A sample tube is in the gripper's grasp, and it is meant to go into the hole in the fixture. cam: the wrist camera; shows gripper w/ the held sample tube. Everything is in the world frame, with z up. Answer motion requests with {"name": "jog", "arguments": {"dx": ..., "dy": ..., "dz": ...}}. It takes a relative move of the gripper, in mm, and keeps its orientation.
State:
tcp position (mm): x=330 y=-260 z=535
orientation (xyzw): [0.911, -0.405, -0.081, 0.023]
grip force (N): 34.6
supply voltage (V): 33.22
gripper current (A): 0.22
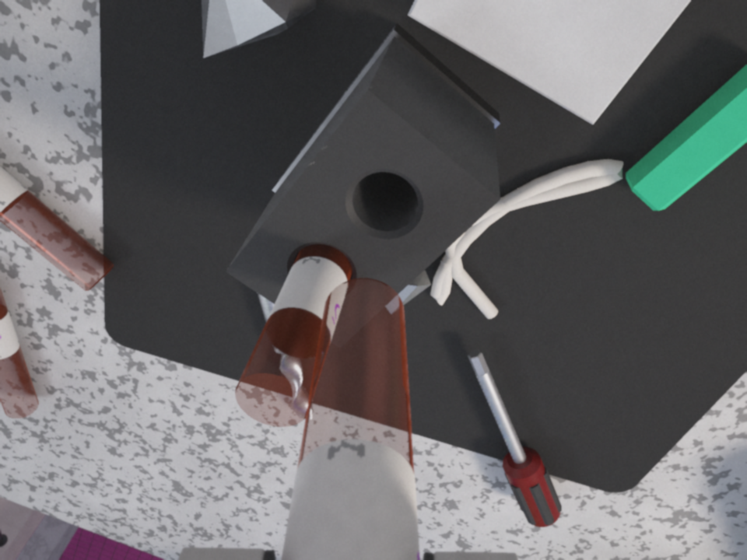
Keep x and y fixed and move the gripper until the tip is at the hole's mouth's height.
{"name": "jog", "arguments": {"dx": 0, "dy": 0, "dz": -38}}

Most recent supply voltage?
33.22 V
